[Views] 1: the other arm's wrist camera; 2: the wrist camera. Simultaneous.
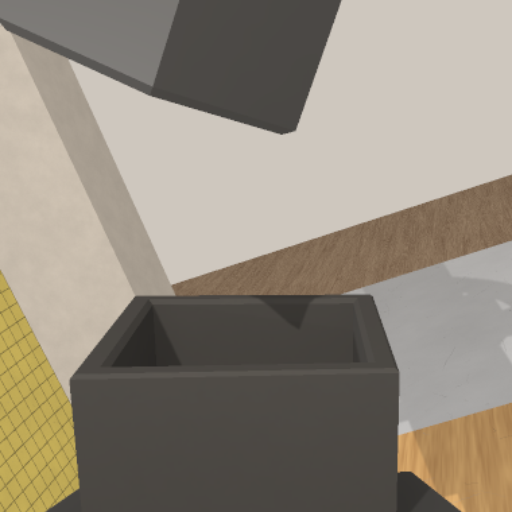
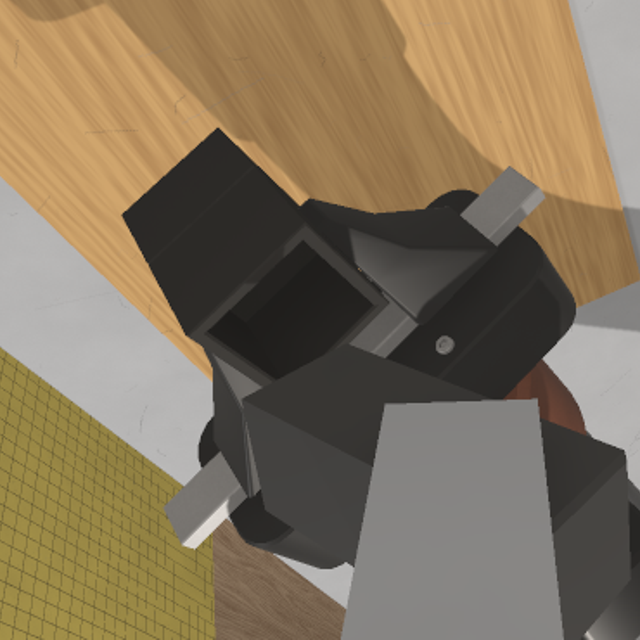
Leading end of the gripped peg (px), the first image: [152, 85]
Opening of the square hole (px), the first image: [249, 327]
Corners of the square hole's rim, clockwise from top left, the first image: [152, 300], [353, 299], [368, 360], [107, 365]
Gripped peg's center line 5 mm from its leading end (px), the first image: [166, 40]
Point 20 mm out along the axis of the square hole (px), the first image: [243, 152]
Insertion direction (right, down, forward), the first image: [-0.03, 0.96, 0.27]
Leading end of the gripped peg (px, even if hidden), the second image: [303, 422]
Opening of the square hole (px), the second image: [296, 318]
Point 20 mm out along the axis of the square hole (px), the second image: [335, 371]
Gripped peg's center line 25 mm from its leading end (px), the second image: [397, 469]
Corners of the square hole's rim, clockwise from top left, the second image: [207, 333], [304, 241], [375, 306], [289, 390]
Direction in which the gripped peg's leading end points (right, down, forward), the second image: [-0.77, -0.16, 0.62]
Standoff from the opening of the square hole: 26.6 mm
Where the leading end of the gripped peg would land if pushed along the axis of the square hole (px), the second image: [254, 345]
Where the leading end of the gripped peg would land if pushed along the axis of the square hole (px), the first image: [166, 321]
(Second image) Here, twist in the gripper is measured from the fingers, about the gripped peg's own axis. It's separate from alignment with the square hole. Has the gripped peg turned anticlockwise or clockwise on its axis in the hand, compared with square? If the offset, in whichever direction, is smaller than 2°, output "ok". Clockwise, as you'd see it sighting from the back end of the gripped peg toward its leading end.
ok
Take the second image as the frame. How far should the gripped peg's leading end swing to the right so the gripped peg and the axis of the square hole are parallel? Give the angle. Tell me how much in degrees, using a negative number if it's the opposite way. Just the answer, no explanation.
20
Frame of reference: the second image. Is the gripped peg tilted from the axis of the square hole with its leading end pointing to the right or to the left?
Left
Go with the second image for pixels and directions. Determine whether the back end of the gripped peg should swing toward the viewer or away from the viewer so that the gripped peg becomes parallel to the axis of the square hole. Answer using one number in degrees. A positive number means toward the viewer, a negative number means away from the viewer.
-5
